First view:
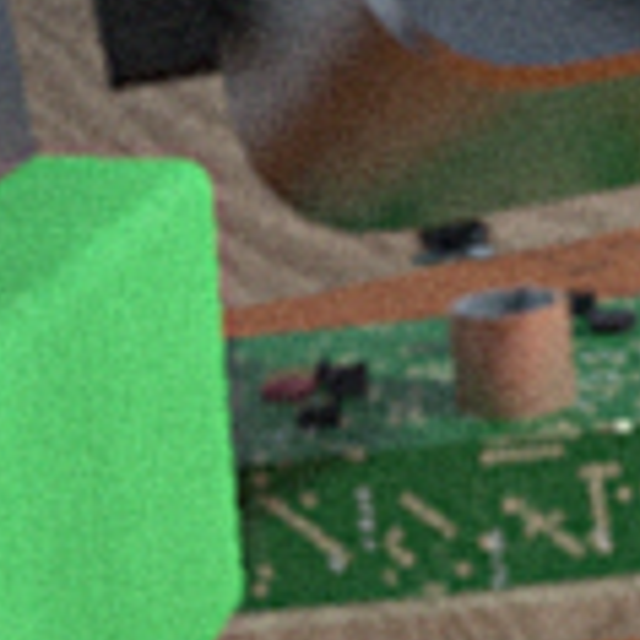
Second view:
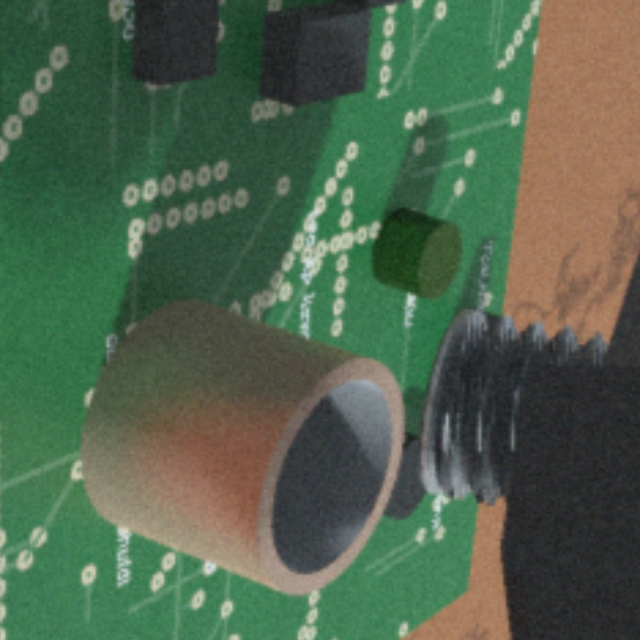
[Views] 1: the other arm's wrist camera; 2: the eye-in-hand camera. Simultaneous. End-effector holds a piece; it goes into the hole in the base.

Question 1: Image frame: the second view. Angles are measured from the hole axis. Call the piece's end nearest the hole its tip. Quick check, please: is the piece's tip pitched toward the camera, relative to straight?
Yes

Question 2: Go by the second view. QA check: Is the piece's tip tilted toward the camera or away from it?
The tip is tilted 13° toward the camera.

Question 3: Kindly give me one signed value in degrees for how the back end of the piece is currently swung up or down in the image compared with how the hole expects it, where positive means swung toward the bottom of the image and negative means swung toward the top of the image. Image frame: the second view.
-8°

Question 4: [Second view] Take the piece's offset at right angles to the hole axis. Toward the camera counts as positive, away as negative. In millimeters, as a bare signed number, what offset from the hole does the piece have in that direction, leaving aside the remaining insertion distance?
-0.6

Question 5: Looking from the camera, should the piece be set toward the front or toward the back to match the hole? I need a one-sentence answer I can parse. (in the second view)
It should be set toward the front.

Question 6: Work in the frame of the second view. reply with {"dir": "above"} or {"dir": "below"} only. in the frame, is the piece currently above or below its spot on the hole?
{"dir": "above"}
